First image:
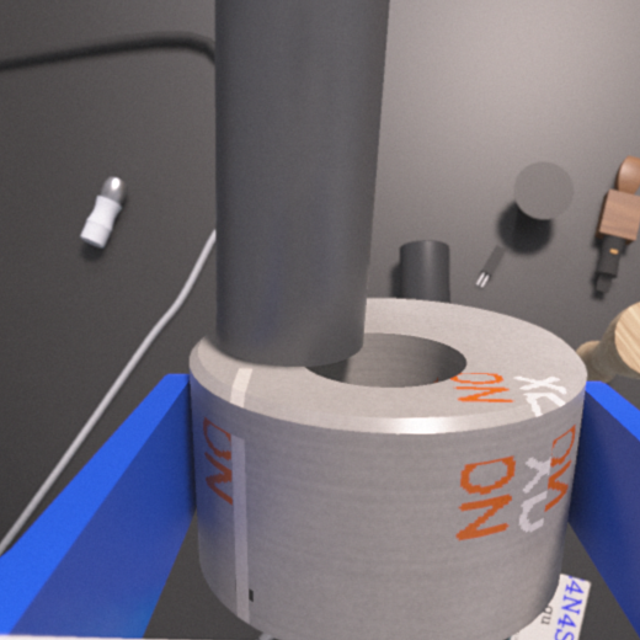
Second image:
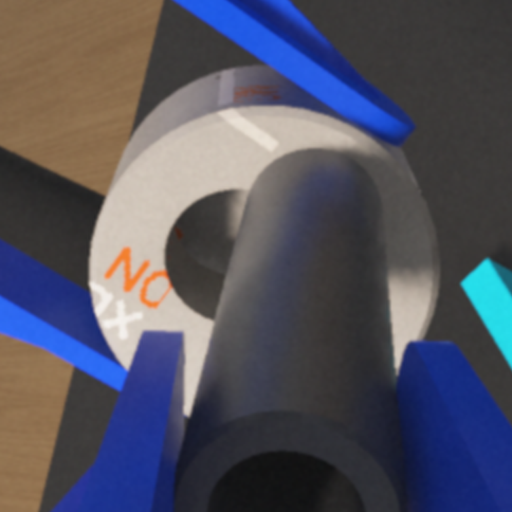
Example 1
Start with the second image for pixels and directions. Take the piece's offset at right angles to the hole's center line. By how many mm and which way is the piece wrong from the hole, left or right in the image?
13 mm right

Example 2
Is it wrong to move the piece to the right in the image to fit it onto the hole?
Yes

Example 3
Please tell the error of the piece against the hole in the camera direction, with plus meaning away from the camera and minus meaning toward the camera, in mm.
-7 mm

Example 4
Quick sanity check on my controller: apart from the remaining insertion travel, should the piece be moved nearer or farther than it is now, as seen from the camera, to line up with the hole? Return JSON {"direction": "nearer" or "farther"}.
{"direction": "farther"}

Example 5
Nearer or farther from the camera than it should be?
nearer

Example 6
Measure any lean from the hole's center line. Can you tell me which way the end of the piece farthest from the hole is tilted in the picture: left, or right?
Left
